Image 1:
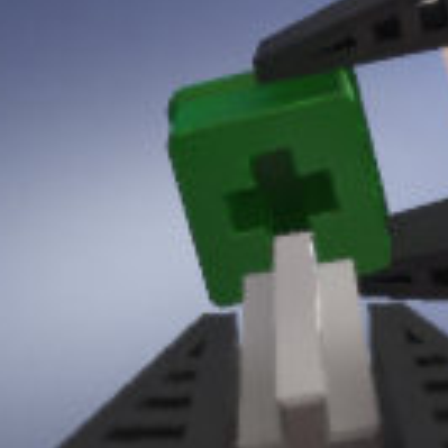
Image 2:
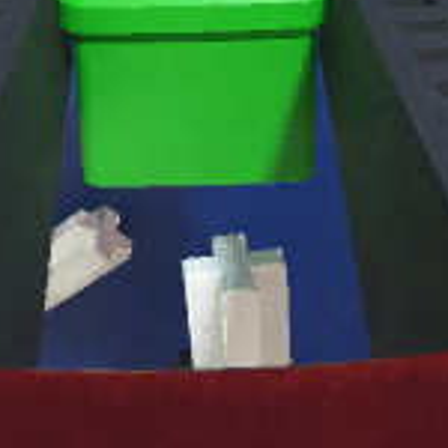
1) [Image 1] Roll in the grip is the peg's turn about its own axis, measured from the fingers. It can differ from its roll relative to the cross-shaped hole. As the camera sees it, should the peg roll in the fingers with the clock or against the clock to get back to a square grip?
with the clock

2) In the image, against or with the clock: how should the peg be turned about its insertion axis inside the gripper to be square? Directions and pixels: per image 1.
with the clock

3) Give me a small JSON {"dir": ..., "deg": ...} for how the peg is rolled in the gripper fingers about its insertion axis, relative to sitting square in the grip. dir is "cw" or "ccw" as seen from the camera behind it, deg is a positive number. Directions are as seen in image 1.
{"dir": "ccw", "deg": 6}

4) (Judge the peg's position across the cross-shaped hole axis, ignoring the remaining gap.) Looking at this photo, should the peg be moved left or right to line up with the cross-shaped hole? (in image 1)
It should be moved left.

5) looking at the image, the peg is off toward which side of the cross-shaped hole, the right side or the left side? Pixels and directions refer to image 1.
the right side

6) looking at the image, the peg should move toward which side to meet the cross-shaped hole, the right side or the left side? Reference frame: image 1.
the left side

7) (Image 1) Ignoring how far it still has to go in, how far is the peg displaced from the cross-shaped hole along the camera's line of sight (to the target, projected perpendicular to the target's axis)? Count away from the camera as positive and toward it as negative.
+3.9 mm

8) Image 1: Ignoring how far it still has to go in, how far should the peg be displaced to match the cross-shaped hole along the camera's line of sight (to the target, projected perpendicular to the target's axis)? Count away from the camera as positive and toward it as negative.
-3.9 mm

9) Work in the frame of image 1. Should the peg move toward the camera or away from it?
toward

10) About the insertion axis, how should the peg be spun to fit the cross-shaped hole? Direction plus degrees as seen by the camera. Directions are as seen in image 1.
CCW 5°

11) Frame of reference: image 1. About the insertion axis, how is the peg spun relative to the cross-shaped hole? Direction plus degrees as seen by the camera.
CW 5°

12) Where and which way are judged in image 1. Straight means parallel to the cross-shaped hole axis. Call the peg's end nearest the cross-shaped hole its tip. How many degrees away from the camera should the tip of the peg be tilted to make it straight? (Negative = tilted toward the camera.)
3°

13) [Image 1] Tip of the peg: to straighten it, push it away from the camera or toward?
Away

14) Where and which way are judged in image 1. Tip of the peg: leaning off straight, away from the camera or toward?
Toward
